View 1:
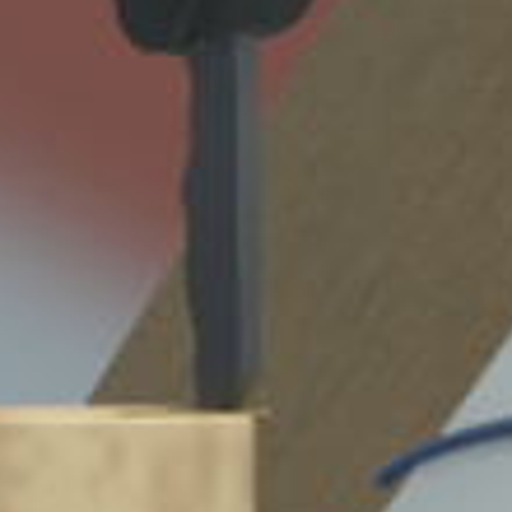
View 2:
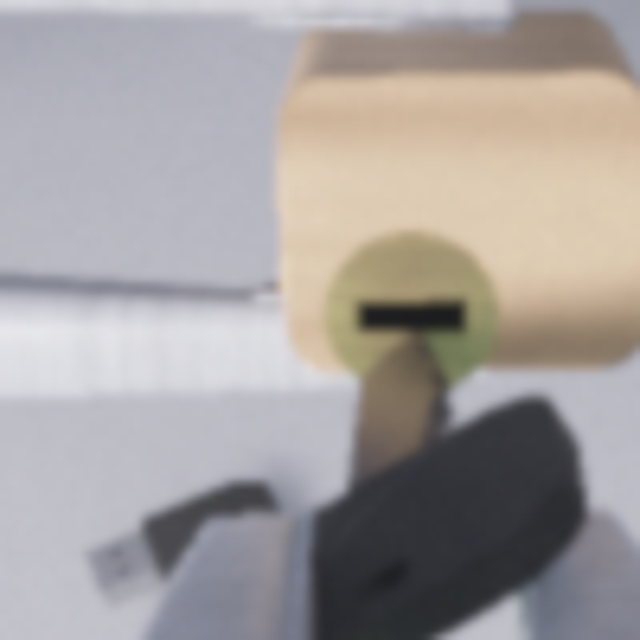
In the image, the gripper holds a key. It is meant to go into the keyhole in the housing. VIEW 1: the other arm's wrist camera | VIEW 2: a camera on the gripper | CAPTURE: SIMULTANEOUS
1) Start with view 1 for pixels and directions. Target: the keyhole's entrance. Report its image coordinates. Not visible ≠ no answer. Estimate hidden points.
[182, 413]
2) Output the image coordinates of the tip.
[218, 411]
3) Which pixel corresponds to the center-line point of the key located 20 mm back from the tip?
[216, 172]
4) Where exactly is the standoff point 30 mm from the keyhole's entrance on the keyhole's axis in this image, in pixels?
[180, 57]
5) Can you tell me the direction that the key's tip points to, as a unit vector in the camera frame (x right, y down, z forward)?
[0.01, 1.00, 0.08]
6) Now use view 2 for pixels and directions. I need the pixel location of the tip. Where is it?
[412, 350]
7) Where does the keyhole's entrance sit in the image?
[411, 315]
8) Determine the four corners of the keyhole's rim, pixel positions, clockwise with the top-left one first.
[356, 300], [466, 298], [467, 331], [356, 333]
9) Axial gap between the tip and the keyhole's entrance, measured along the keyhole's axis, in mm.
0 mm
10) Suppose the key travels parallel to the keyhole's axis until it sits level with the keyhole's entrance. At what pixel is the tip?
[412, 349]
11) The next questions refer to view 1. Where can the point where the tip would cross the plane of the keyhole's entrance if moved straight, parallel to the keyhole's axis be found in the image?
[218, 413]
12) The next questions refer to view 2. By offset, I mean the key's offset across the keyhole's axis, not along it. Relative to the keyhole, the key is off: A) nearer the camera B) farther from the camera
B
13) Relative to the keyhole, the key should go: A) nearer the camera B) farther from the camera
A
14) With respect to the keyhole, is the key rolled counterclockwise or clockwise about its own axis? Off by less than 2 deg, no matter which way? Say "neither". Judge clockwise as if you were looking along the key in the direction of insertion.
counterclockwise
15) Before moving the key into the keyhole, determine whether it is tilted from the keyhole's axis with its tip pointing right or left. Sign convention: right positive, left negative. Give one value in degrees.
1
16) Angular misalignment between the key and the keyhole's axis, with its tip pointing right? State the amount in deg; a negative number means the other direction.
1
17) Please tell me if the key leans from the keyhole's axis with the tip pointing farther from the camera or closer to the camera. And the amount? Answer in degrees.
0 deg
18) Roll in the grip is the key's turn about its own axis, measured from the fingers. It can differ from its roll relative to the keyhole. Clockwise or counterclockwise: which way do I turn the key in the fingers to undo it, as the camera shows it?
clockwise
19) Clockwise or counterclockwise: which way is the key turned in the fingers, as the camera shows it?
counterclockwise
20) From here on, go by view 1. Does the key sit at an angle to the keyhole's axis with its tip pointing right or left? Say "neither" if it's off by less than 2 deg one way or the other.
neither
